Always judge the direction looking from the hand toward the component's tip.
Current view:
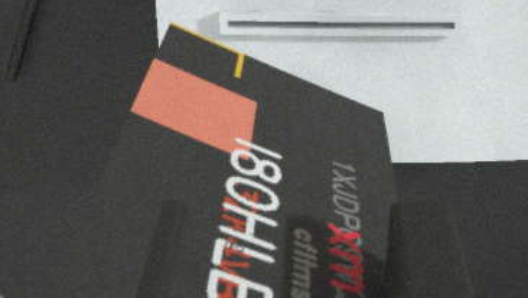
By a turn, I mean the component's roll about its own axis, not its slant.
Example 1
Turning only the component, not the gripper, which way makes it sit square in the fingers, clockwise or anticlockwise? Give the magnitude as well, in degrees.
26.1 deg anticlockwise
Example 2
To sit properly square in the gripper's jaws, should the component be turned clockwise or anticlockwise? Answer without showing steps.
Anticlockwise
